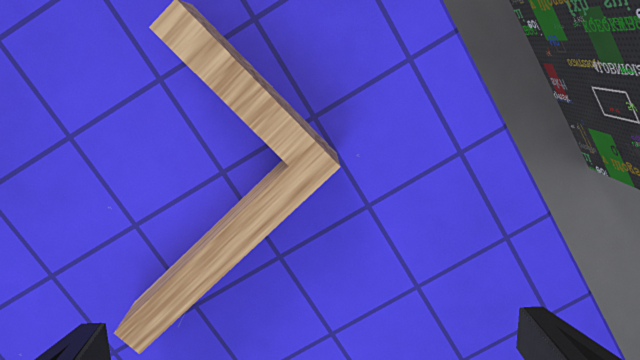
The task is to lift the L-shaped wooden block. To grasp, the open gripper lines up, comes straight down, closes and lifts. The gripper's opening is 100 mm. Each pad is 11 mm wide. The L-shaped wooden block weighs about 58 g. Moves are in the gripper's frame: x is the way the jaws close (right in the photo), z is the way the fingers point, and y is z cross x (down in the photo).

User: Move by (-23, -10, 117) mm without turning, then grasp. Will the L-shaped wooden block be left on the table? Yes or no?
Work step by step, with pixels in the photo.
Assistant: Open fingertips: (149, 182) and (367, 175)
Their height above the table: 15 mm
Way in: clear.
The fingers overlap it by 15 mm from their tips.
Width at the pads: 30 mm
Once gripped, the pads press on it head-on.
Weight: about 58 g
Center of mass: (231, 184), 30 mm horizontally from the middle of where it's gripped
The pads can hold that.
Answer: No

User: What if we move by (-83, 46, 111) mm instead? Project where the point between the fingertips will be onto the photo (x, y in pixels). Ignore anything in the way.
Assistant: (137, 300)
